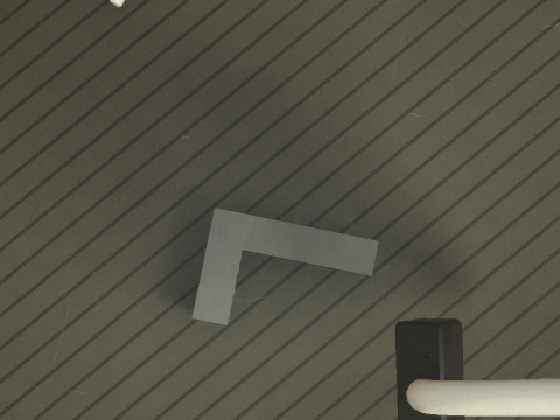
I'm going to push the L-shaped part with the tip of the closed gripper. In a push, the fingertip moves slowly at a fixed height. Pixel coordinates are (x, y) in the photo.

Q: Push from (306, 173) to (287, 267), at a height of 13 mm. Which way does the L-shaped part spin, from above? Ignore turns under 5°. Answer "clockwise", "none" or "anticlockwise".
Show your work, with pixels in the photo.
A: In the photo, it goes mostly down.
The center of mass is at (269, 255).
The push's line passes right of the center of mass.
Pushing down, right of the center of mass, turns it clockwise.
Answer: clockwise
